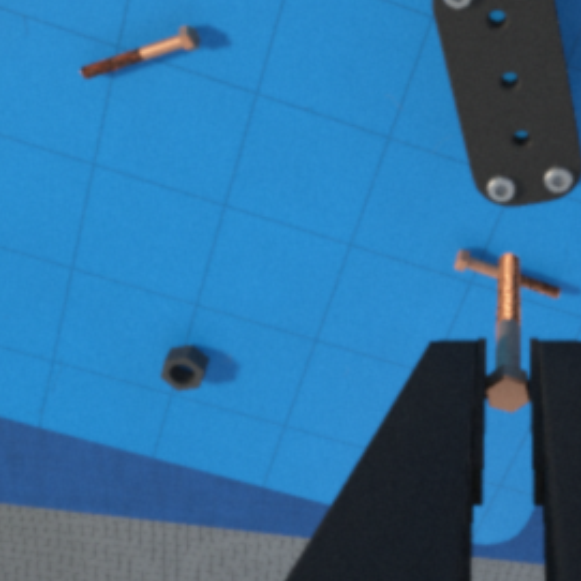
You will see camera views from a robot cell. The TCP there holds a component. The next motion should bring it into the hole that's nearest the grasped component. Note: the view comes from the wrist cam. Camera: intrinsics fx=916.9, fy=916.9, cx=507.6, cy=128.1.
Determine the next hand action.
It's lined up and straight, so slide it straight in.
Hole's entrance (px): (510, 82)
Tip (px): (509, 262)
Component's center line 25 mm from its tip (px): (507, 393)
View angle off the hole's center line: 22.9 degrees
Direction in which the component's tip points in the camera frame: [0.01, -0.44, 0.90]
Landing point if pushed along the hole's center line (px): (509, 82)
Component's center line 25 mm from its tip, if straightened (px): (508, 393)
